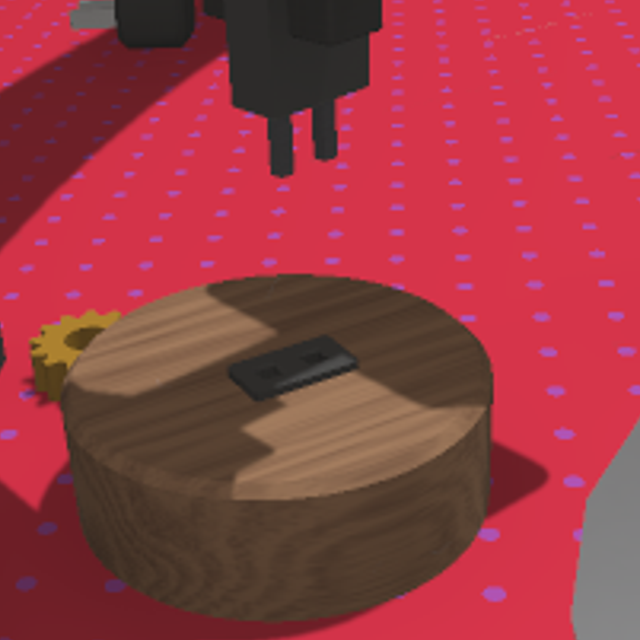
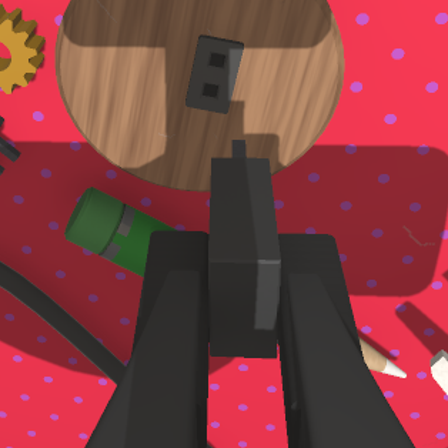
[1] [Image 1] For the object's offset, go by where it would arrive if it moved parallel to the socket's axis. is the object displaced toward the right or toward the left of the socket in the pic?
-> toward the right
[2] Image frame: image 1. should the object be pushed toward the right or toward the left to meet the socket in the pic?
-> toward the left
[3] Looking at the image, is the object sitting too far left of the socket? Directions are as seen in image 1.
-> No
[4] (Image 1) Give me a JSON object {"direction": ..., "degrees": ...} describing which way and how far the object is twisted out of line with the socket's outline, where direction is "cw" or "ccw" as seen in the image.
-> {"direction": "ccw", "degrees": 12}
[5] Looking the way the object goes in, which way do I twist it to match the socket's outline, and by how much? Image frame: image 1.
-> Clockwise, 12°
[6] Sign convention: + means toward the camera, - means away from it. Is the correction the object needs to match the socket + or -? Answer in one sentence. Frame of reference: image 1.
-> The correction is -.
